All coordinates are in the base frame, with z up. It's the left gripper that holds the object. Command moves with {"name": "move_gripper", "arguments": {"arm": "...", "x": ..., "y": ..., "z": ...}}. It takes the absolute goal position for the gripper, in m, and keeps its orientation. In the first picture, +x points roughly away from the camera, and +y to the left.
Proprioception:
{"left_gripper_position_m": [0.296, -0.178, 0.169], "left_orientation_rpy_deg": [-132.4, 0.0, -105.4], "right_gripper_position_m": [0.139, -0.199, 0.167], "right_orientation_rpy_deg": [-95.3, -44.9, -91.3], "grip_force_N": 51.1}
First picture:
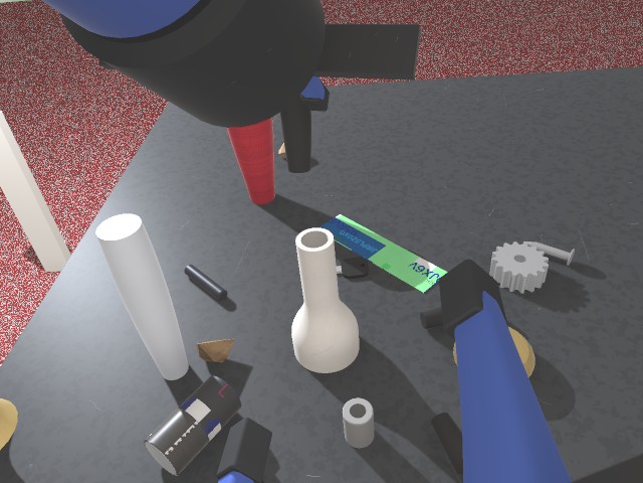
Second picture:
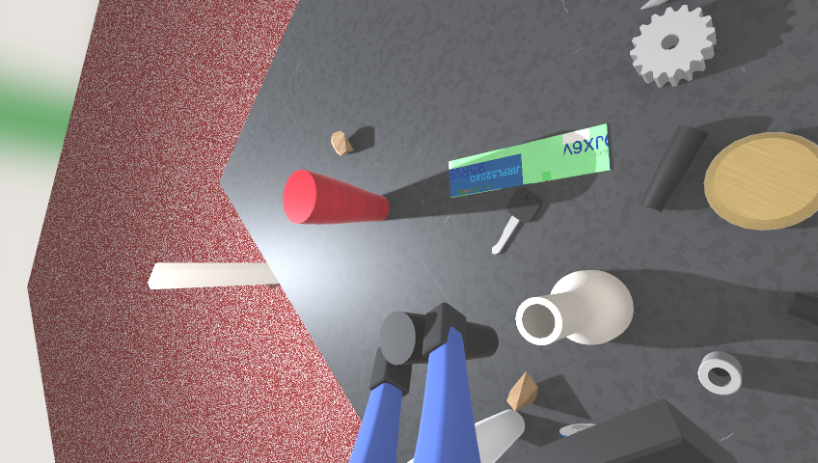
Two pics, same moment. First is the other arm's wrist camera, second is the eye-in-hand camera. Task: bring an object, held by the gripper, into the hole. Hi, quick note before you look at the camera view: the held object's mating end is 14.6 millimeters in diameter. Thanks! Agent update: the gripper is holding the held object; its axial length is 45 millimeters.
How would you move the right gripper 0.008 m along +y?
{"name": "move_gripper", "arguments": {"arm": "right", "x": 0.139, "y": -0.191, "z": 0.167}}
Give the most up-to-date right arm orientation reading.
[-95.3, -44.9, -91.3]
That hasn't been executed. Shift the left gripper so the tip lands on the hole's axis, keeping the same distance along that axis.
{"name": "move_gripper", "arguments": {"arm": "left", "x": 0.296, "y": -0.182, "z": 0.169}}
